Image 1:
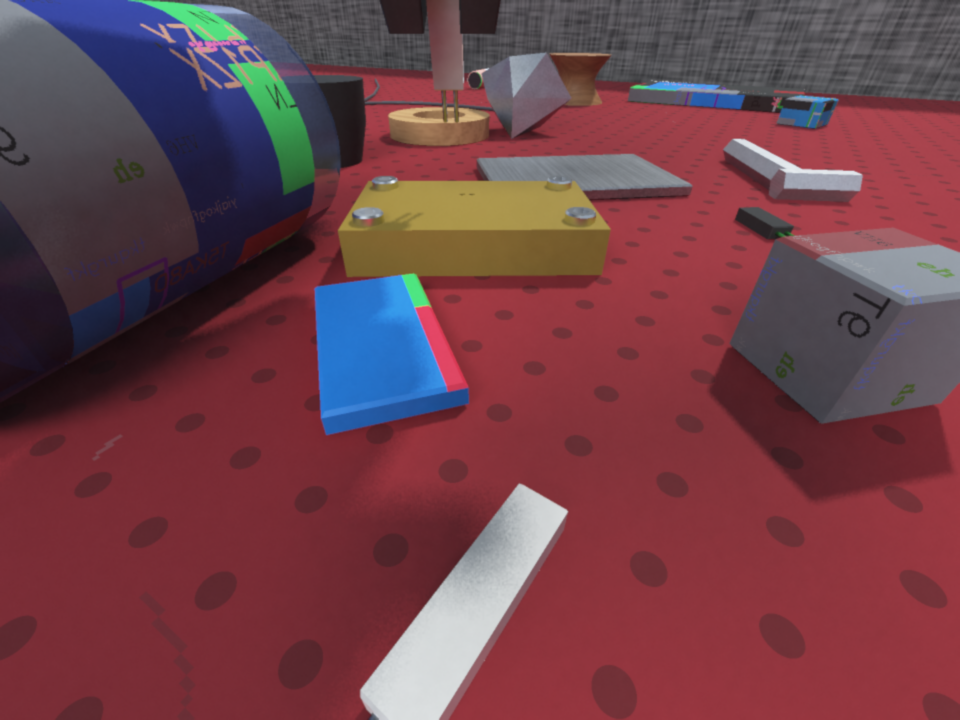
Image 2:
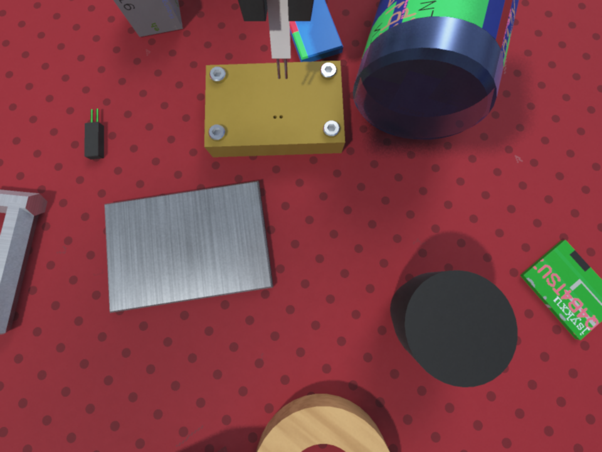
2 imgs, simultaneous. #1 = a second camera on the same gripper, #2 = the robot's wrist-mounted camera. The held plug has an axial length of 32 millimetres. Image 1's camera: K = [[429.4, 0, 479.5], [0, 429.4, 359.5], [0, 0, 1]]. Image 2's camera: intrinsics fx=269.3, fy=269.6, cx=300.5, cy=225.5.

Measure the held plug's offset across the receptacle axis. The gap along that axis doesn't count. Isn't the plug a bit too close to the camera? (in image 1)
Yes
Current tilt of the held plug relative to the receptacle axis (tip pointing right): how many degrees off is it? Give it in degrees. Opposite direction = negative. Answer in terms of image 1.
1
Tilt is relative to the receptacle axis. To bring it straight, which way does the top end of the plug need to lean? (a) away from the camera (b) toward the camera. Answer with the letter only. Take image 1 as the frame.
a
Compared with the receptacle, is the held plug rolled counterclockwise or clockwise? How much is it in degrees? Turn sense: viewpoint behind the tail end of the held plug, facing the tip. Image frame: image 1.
Hard to tell from this view: probably between 17 degrees clockwise and 13 degrees counterclockwise. A closer look or another angle would help.
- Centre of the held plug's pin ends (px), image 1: (451, 121)
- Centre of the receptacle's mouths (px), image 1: (466, 194)
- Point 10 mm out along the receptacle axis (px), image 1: (466, 151)
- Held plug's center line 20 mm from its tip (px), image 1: (444, 14)
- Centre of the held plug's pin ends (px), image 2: (282, 78)
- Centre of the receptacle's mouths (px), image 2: (278, 116)
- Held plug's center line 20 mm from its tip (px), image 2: (278, 10)
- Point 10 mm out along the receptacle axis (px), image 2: (275, 102)
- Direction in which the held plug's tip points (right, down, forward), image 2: [0.00, 0.51, 0.86]
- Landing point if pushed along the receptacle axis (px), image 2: (285, 106)
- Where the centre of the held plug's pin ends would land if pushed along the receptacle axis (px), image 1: (453, 199)
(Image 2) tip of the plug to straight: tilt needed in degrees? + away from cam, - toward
+22°
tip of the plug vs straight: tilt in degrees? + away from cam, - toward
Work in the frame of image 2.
-22°
